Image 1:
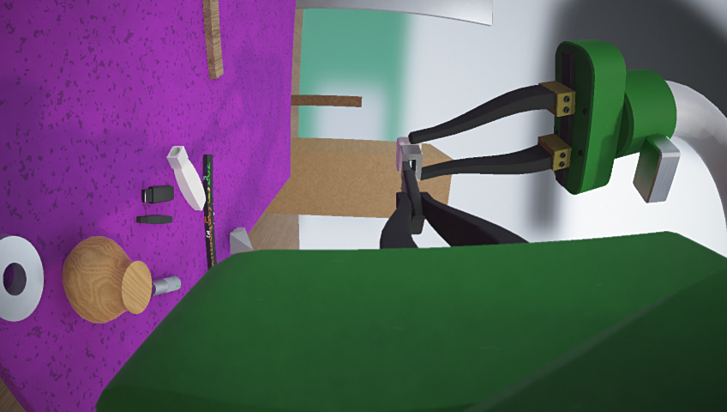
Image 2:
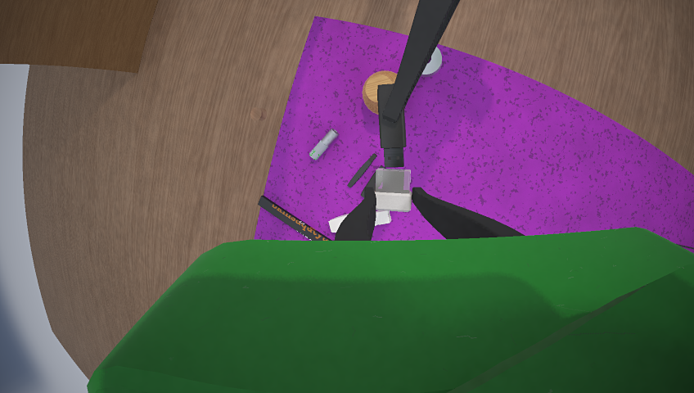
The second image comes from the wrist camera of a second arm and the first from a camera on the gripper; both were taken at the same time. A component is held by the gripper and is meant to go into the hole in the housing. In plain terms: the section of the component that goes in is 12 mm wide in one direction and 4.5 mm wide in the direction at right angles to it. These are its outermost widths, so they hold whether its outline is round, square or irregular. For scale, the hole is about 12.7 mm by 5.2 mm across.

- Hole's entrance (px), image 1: (411, 168)
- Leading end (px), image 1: (404, 169)
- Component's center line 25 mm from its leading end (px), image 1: (410, 193)
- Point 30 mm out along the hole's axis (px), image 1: (418, 194)
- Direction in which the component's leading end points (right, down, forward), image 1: [-0.03, -0.66, 0.75]
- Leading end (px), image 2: (394, 166)
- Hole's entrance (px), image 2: (393, 169)
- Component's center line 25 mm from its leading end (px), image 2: (392, 126)
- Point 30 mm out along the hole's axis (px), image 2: (395, 120)
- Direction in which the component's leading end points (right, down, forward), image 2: [0.07, 0.98, 0.19]
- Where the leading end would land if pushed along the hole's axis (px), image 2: (394, 169)
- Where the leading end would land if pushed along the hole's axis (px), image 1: (404, 168)
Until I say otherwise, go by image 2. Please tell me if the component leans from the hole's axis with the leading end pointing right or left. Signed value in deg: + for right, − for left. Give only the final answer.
+5
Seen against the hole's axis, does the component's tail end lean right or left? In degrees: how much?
5° left
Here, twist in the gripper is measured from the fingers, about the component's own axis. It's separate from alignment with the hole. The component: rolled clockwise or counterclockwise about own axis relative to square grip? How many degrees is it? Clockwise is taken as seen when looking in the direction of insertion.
2° clockwise
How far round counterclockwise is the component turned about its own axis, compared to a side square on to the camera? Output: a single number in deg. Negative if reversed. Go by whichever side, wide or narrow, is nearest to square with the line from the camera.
-7
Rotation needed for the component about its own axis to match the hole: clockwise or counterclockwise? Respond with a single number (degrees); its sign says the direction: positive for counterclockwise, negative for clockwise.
+2
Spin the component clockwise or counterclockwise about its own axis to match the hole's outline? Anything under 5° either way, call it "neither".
neither
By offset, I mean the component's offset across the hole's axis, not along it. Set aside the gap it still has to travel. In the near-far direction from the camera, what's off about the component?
It's too far from the camera.
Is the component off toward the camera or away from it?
away
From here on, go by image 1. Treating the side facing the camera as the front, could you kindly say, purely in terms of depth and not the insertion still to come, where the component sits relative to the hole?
In front of it
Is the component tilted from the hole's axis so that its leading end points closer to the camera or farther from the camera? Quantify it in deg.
5° closer
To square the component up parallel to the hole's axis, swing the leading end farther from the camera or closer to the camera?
Farther
